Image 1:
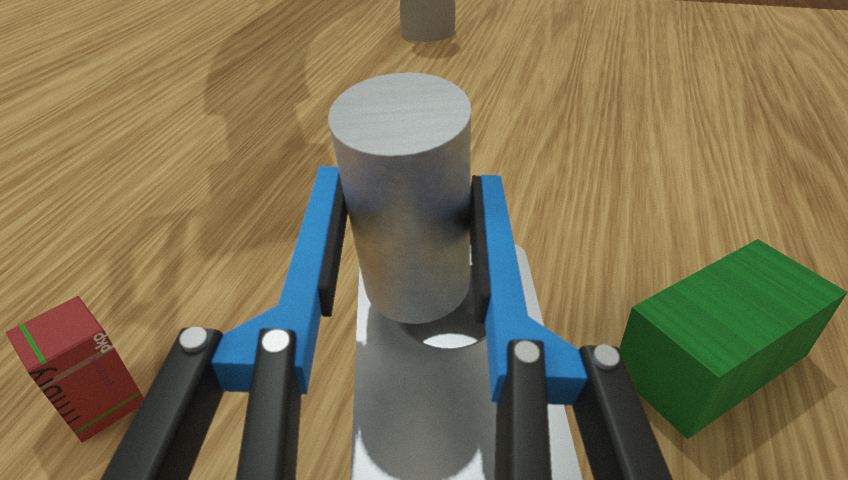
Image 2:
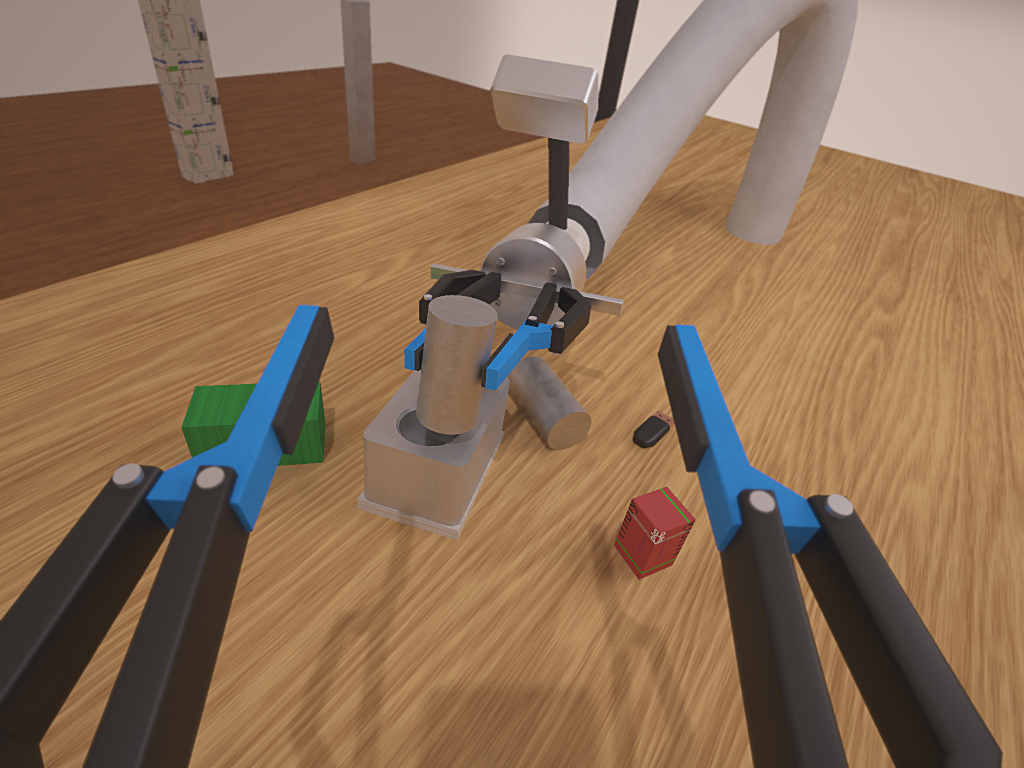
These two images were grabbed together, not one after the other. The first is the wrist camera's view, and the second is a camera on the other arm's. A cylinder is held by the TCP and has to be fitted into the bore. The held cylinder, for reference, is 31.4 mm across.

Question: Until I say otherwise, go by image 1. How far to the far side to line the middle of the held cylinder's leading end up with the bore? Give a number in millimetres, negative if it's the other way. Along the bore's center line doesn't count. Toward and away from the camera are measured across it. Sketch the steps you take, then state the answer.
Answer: Image 1: tip at [417, 279], bore at [448, 302]
Image 2: tip at [447, 415], bore at [429, 424]
Let g be the gap along the axis, d the offset away from image 1's camera, and s the offset to the right in image 1
s ≈ -9.4 mm
In image 1 it looks 6.5 mm out along the axis: 0.63 g + 0.77 d + 0.03 s = 6.5
In image 2 it looks 5.2 mm out along the axis: 0.78 g - 0.58 d + 0.24 s = 5.2
Solving: g = 10.0 mm, d = 0.6 mm
Answer: -0.6

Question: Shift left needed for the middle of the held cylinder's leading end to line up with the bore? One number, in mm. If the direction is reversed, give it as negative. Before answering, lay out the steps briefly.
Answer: Tip at [417, 279], bore at [448, 302]
Gap along the axis ≈ 10.0 mm
Pushed straight in, it lands at [417, 300]
Its miss has a component of 30.5 px left
Scale that way ≈ 3.24 px/mm
Offset = 30.5 / 3.24 = 9.4 mm
Answer: -9.4

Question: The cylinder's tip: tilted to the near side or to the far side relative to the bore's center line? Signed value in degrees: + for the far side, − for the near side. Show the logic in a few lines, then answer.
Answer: If it were straight, the cylinder would be seen about 42° from end-on
It's seen about 39° from end-on
Its tail end leans 42 - 39 = 3° to the near side, so its tip points to the far side
Answer: +3

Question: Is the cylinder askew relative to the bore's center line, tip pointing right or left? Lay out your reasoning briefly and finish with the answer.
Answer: Tip at [417, 279]
50 mm back along its center line: [402, 143]
If it were straight, that would be at [410, 137]
The difference has a component of 7.7 px left
At about 4.28 px/mm, that's 7.7 / 4.28 = 1.8 mm
Its tail end leans asin(1.8 / 50) = 2° that way, so its tip points right
Answer: right
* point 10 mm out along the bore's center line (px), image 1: [448, 280]
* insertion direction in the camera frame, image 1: [0.02, 0.71, 0.70]
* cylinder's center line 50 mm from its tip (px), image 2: [460, 328]
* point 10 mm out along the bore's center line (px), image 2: [430, 409]
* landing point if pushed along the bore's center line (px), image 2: [445, 430]
